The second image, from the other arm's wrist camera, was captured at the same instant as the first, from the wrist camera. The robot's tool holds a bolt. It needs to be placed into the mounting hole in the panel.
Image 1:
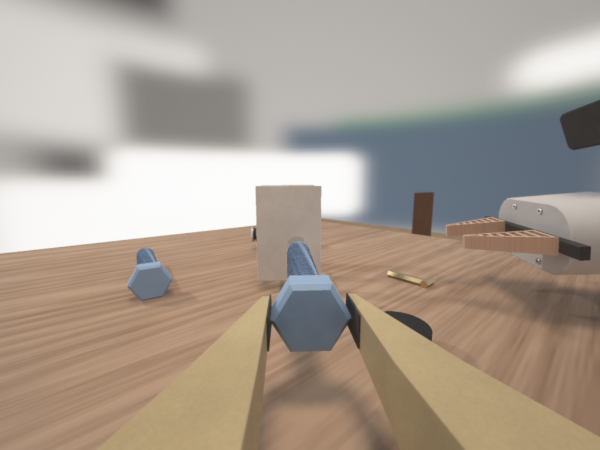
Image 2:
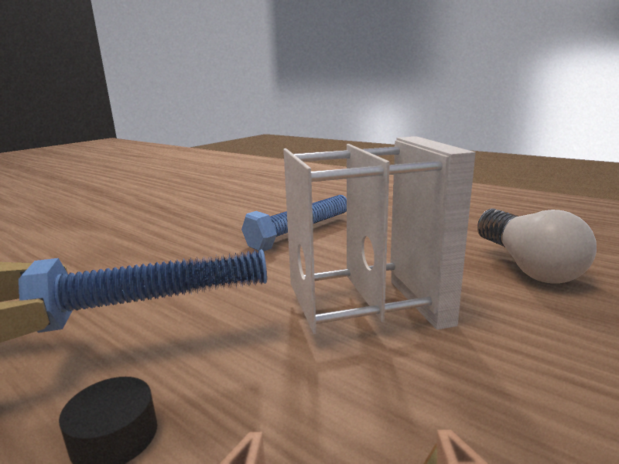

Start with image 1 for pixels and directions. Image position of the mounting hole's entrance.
(297,246)
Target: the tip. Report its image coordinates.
(298,252)
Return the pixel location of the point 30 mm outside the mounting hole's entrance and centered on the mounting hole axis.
(298,254)
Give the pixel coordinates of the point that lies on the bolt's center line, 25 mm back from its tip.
(299,260)
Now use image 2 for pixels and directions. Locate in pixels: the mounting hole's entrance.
(301,261)
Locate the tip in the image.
(264,266)
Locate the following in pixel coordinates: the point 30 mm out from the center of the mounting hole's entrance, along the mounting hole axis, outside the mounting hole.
(248,268)
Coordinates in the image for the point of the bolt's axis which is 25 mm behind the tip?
(218,272)
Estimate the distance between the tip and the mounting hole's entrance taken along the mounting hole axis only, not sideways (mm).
21
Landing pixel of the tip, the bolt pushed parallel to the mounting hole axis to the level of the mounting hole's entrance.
(301,261)
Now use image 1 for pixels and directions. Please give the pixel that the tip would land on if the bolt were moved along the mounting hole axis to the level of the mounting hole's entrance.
(297,246)
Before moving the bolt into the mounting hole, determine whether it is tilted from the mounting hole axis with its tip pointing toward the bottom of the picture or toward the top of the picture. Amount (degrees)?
0°
